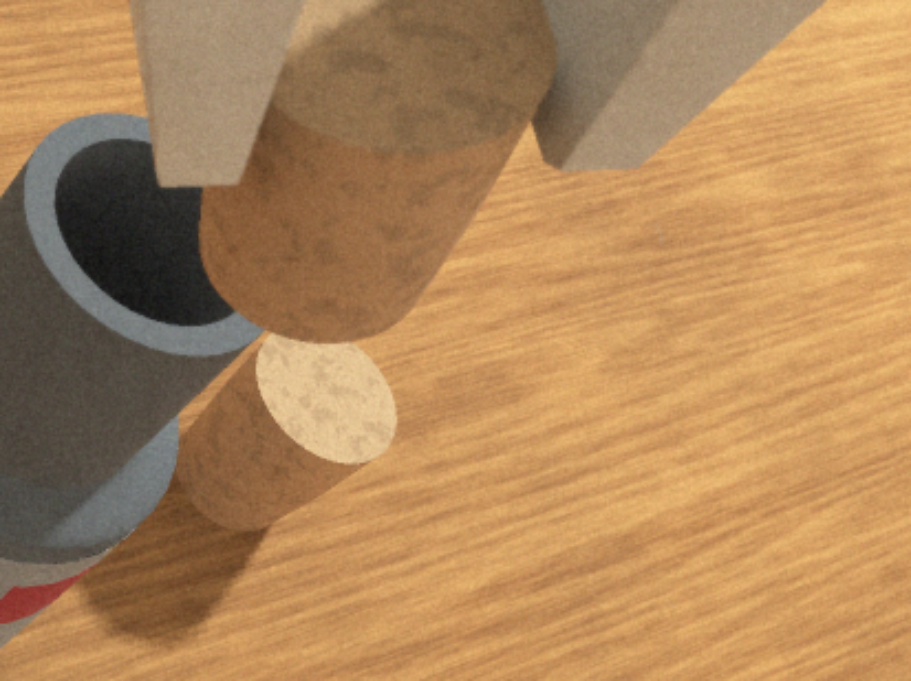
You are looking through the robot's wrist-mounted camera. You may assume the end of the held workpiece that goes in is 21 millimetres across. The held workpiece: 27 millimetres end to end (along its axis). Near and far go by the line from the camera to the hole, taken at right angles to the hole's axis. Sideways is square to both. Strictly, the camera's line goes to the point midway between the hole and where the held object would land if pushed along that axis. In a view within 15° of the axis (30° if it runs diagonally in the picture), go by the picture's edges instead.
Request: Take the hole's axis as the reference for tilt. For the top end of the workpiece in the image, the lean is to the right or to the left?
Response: left

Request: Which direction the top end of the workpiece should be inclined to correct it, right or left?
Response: It should be inclined to the right.

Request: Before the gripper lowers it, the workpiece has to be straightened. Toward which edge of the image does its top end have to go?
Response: Right

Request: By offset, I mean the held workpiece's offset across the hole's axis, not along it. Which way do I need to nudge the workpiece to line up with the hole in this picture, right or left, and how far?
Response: Left, 11 mm

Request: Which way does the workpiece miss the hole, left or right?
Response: right

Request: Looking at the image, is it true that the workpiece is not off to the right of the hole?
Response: No

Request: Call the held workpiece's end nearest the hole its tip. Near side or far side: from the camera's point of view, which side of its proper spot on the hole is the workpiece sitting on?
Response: Near side
